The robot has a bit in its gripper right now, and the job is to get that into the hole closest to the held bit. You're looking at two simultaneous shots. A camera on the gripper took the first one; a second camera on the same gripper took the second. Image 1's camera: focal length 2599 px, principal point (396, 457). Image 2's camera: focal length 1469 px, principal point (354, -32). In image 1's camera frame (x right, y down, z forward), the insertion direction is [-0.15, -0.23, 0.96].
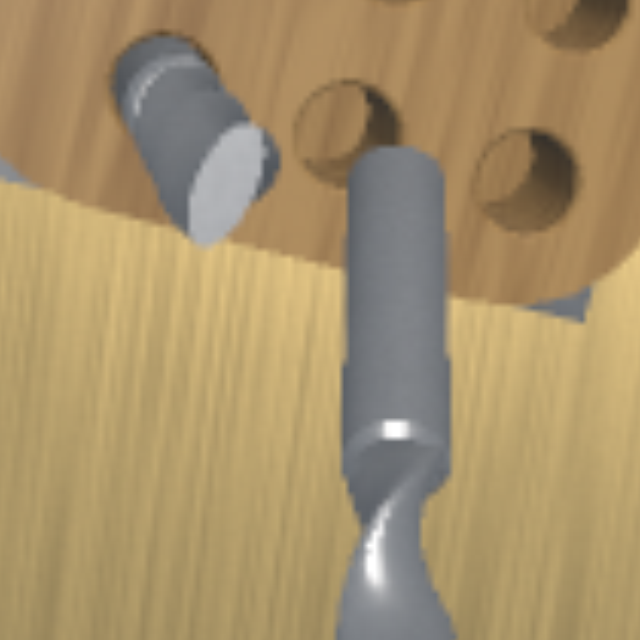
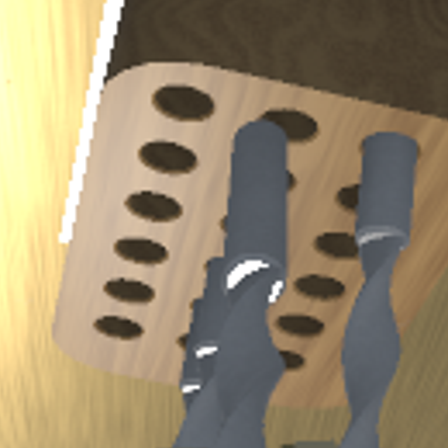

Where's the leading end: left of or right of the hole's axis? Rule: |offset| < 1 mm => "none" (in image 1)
right
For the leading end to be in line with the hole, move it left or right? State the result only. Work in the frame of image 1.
left
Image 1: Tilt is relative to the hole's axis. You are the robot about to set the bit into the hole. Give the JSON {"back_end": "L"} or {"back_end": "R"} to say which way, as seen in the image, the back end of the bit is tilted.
{"back_end": "L"}
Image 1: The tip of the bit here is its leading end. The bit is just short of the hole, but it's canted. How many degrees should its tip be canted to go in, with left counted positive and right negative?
+7°
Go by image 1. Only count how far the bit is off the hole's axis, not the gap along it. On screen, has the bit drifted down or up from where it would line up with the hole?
Down
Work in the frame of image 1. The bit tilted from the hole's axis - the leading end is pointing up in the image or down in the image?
up
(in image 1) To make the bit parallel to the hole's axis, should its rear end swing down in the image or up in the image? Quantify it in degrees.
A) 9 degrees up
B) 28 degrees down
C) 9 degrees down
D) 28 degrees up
D
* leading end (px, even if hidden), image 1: (396, 179)
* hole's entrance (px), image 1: (349, 137)
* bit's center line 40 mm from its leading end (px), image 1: (396, 578)
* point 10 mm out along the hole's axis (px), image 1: (368, 154)
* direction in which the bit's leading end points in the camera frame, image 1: [0.00, -0.66, 0.75]
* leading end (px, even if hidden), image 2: (260, 142)
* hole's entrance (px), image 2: (288, 127)
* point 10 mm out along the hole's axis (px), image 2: (277, 195)
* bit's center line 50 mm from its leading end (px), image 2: (248, 405)
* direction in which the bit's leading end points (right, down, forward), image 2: [-0.04, -0.38, 0.93]
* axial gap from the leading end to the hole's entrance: 4.1 mm
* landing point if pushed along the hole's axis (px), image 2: (265, 114)
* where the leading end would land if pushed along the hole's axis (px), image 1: (387, 172)
